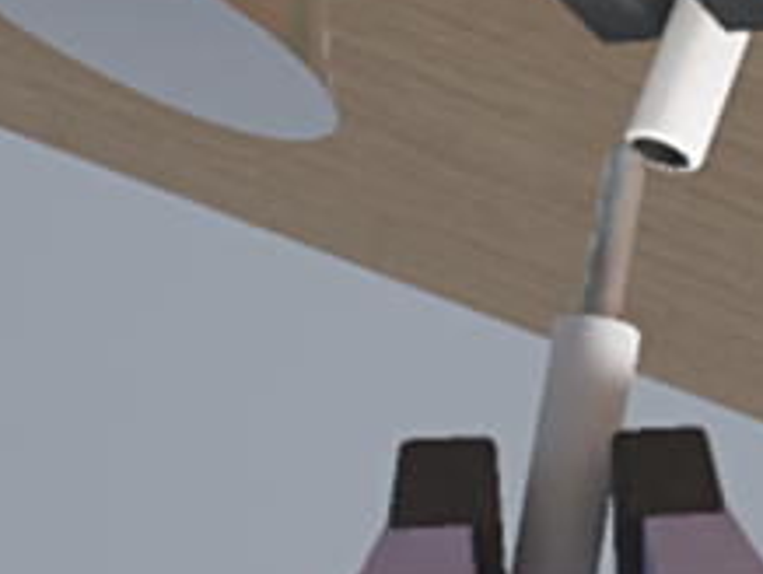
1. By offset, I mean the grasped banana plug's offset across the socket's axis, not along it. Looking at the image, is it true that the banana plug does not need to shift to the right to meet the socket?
No

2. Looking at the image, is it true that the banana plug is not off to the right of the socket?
Yes

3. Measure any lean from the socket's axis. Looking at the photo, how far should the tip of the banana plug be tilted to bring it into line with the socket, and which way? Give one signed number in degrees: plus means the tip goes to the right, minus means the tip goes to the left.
10.5°

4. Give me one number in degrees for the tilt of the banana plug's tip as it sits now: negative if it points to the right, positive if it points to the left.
+10.5°

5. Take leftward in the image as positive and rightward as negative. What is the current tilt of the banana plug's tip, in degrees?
10.5°
